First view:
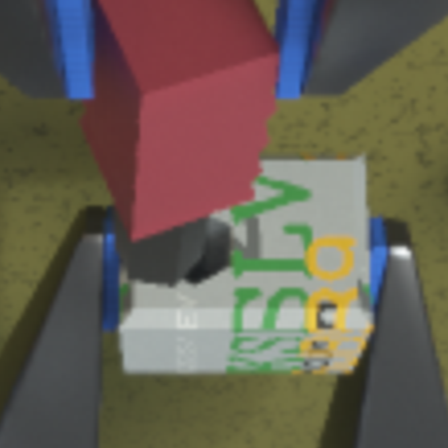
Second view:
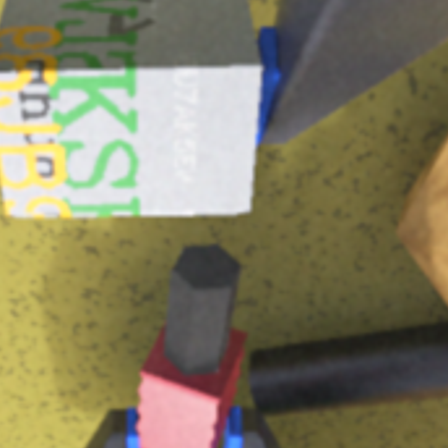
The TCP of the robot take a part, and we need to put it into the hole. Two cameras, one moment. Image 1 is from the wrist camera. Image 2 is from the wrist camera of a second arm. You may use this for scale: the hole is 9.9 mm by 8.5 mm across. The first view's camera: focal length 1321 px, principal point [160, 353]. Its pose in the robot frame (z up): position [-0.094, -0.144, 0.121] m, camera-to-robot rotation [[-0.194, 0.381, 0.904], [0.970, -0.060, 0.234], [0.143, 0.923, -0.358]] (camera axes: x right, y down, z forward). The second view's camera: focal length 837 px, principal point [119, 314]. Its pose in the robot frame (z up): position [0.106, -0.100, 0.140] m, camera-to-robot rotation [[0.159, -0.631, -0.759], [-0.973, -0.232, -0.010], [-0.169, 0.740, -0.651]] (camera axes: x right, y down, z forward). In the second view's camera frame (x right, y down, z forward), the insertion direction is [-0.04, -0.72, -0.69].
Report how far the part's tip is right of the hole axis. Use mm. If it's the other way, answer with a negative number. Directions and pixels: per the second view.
4

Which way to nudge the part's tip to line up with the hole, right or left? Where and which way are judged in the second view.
Left

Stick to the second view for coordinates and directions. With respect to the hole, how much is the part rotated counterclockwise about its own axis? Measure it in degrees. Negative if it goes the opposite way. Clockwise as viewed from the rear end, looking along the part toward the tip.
22

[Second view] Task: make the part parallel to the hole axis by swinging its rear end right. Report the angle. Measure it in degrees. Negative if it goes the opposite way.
3

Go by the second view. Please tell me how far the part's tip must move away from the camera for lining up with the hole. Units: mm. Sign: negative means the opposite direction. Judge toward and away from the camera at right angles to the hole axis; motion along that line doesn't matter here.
5

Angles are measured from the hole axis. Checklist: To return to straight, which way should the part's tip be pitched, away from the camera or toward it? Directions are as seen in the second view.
The tip should be pitched 6° away from the camera.

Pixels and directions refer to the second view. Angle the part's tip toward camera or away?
away

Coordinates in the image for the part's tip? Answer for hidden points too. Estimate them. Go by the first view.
[157, 250]

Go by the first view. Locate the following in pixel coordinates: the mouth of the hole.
[194, 245]

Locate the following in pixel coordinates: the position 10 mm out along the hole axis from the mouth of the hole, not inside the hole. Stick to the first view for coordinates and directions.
[196, 211]

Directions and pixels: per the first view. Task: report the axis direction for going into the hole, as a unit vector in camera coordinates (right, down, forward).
[0.01, 0.29, 0.96]

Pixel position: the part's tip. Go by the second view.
[206, 266]

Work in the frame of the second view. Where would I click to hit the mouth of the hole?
[175, 177]

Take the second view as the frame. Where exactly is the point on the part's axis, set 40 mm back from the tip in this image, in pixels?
[184, 430]

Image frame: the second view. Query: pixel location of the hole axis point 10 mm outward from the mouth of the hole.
[174, 239]

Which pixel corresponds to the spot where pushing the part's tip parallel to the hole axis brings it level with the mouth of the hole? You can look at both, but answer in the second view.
[209, 199]

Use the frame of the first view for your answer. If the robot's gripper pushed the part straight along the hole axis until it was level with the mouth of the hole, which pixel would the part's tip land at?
[158, 285]

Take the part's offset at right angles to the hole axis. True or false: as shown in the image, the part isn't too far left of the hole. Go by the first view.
False

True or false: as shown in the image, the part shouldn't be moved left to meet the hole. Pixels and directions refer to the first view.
True
